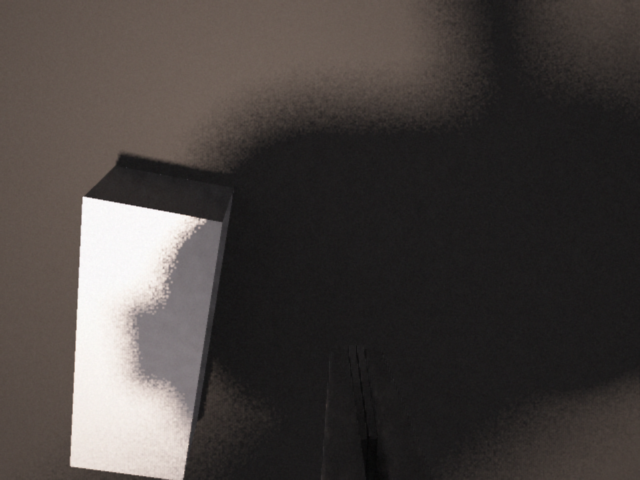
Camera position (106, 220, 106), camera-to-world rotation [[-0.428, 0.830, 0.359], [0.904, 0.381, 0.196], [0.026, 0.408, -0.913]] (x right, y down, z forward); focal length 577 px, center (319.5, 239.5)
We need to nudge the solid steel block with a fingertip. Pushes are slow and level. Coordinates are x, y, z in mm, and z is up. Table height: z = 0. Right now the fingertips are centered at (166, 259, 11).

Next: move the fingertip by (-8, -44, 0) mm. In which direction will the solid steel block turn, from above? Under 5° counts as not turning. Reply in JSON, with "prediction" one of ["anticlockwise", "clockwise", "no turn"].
{"prediction": "anticlockwise"}

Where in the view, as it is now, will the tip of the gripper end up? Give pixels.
(160, 255)

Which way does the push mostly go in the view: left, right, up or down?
left

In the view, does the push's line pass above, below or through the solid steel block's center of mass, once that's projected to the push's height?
Above it
